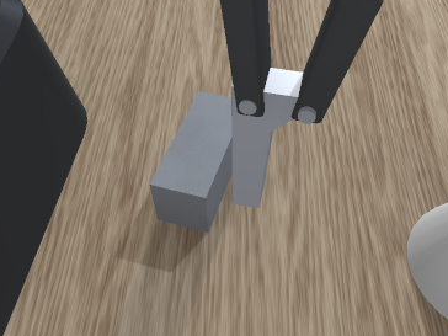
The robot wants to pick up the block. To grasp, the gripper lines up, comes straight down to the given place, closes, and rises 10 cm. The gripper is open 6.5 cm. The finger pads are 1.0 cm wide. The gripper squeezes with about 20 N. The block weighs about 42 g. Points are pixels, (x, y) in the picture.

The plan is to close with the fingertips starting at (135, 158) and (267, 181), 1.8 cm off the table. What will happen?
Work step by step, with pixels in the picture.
Way in: clear.
The fingers overlap it by 0.9 cm from their tips.
Width at the pads: 2.5 cm
Once gripped, the pads press on it head-on.
Weight: about 42 g
Center of mass: (203, 158), 1.1 cm horizontally from the middle of where it's gripped
The pads can hold that.
Answer: It's held firmly, and lifts cleanly.
